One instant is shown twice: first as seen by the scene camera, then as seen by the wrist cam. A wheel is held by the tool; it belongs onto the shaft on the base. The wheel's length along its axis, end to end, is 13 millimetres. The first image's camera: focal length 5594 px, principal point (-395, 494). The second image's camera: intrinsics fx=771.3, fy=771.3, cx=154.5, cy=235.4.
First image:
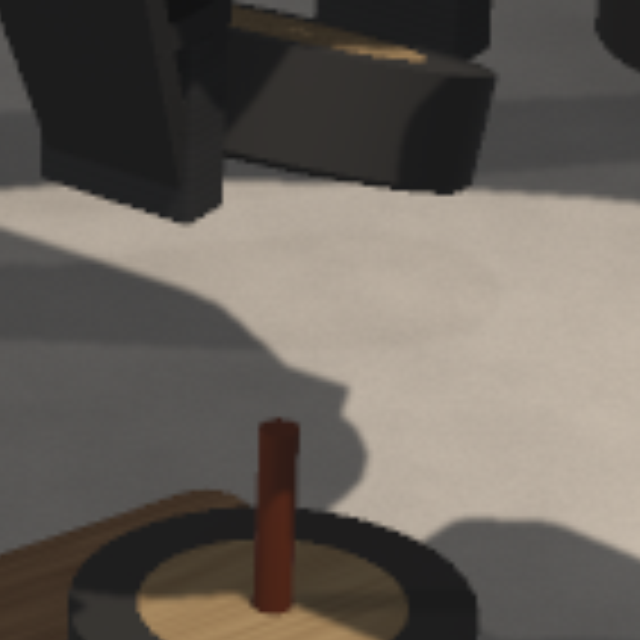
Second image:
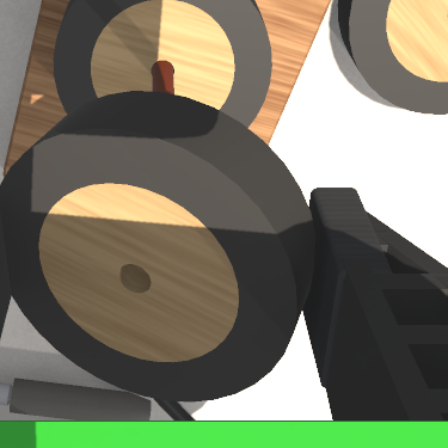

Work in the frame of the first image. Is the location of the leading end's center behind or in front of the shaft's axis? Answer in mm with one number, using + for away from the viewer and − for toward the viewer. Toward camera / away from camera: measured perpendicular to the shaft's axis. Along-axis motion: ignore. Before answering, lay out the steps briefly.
The first image: leading end at (261, 145), shaft at (279, 427)
The second image: leading end at (167, 230), shaft at (163, 116)
Let g be the gap along the axis, d the offset away from the first image's camera, and s the offset to the right in the first image
s ≈ -3.1 mm
In the first image it looks 29.6 mm out along the axis: 0.89 g + 0.46 d = 29.6
In the second image it looks 0.3 mm across the axis (right is positive): -0.85 d - 0.53 s = 0.3
Solving: g = 32.4 mm, d = 1.6 mm
Answer: +1.6
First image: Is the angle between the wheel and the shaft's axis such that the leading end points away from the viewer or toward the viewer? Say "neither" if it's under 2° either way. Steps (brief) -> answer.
If it were straight, the wheel would be seen about 65° from end-on
It's seen about 85° from end-on
Its tail end leans 85 - 65 = 20° away from the viewer, so its leading end points toward the viewer
Answer: Toward
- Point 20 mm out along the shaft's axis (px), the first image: (286, 260)
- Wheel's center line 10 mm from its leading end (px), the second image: (141, 268)
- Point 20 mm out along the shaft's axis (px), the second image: (164, 169)
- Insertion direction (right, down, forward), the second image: [0.00, -0.55, 0.83]
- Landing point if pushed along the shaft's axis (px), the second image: (165, 133)
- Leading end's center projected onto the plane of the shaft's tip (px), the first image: (251, 419)
